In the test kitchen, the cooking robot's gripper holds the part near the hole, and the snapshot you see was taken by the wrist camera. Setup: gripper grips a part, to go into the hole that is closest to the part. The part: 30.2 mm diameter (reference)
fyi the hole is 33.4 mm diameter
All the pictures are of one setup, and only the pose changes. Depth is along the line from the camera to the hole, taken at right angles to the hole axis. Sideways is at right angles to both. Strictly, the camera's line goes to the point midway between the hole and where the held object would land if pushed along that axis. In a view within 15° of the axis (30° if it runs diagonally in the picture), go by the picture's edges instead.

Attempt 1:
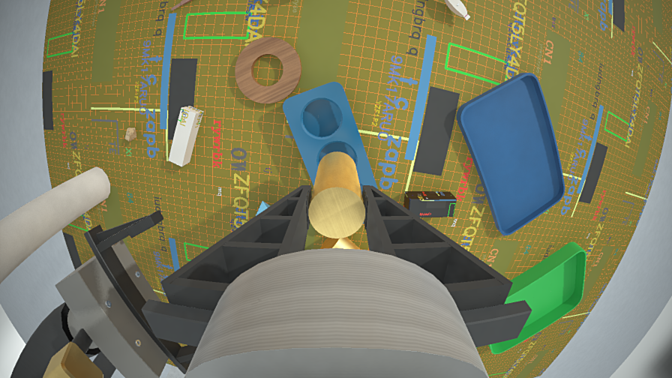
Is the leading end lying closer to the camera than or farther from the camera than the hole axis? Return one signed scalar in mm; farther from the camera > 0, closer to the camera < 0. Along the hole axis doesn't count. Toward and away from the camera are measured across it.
0.0
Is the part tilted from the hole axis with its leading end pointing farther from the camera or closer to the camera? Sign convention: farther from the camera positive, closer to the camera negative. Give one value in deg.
0
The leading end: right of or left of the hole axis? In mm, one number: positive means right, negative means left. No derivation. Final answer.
0.0

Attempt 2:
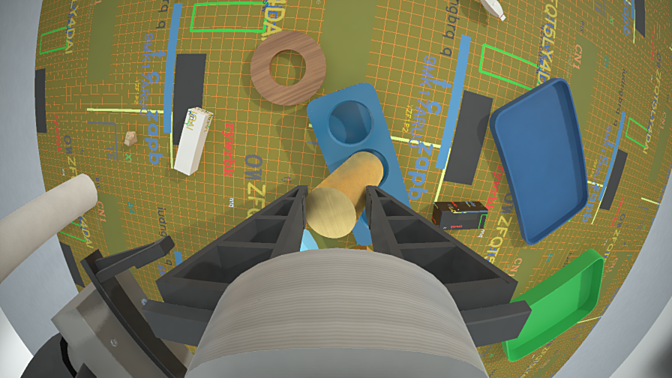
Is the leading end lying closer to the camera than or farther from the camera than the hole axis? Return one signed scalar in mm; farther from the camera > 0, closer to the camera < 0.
-2.5
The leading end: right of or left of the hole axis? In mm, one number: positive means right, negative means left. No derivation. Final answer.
-1.6

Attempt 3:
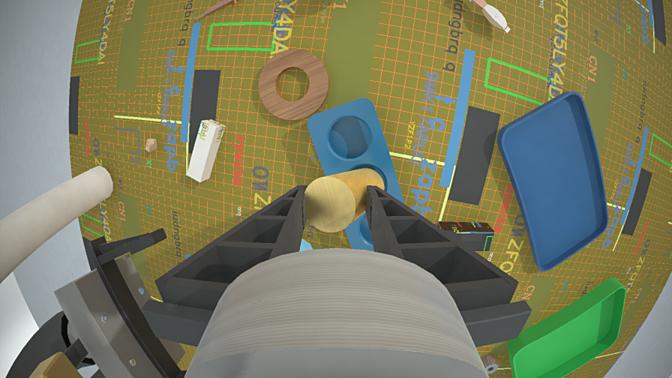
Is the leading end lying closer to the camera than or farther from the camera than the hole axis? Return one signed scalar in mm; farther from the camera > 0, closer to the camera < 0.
+0.2
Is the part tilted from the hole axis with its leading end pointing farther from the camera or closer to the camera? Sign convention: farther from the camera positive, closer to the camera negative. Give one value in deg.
+7
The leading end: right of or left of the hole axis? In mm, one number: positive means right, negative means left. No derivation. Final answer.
+0.6

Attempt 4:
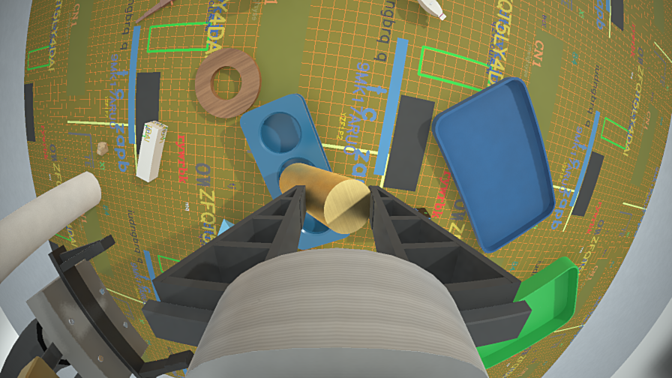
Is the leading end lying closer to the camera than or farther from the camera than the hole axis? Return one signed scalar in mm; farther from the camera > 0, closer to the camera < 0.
-2.8
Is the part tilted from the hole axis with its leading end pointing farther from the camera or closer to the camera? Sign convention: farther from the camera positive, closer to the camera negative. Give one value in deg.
+19
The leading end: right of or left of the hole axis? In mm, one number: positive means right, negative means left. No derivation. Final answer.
+1.1
